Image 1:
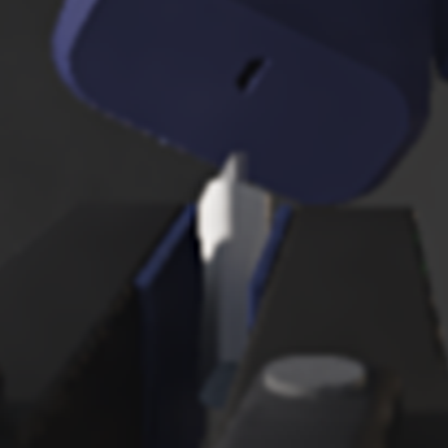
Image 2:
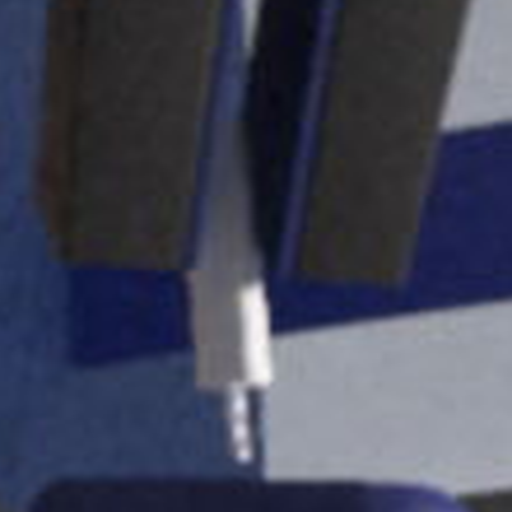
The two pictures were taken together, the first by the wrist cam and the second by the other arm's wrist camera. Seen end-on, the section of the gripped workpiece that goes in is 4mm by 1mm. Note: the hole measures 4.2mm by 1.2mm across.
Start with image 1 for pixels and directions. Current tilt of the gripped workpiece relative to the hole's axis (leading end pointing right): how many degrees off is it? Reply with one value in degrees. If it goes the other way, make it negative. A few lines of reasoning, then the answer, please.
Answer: Leading end at (232, 166)
20 mm back along its center line: (236, 318)
If it were straight, that would be at (198, 326)
The difference has a component of 35.1 px right
At about 12.36 px/mm, that's 35.1 / 12.36 = 2.8 mm
Its rear end leans asin(2.8 / 20) = 8° that way, so its leading end points left
=> -8
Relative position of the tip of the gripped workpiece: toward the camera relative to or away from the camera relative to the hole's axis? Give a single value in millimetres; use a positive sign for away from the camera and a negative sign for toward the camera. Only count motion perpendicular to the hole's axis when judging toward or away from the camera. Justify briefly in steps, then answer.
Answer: Image 1: leading end at (232, 166), hole at (249, 74)
Image 2: leading end at (241, 459), hole at (247, 487)
Let g be the gap along the axis, d the offset away from image 1's camera, and s the offset to the right in image 1
s ≈ 0.3 mm
In image 1 it looks 8.5 mm out along the axis: 0.61 g + 0.79 d = 8.5
In image 2 it looks 2.2 mm out along the axis: 1.0 g - 0.1 d = 2.2
Solving: g = 3.0 mm, d = 8.4 mm
=> 8.4
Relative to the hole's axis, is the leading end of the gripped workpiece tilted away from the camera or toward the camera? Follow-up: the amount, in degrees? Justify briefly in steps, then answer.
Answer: Leading end at (232, 166)
20 mm back along its center line: (236, 318)
If it were straight, that would be at (198, 326)
The difference has a component of 13.1 px toward the camera
At about 8.4 px/mm, that's 13.1 / 8.4 = 1.6 mm
Its rear end leans asin(1.6 / 20) = 5° that way, so its leading end points away from the camera
=> 5° away
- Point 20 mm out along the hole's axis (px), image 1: (216, 226)
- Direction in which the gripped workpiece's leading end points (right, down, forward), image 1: [-0.10, -0.62, 0.78]
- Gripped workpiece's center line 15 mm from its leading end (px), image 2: (225, 277)
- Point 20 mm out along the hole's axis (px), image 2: (261, 231)
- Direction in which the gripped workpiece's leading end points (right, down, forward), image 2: [0.09, 0.99, 0.07]
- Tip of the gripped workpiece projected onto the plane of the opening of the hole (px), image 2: (239, 497)
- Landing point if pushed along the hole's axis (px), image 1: (237, 145)
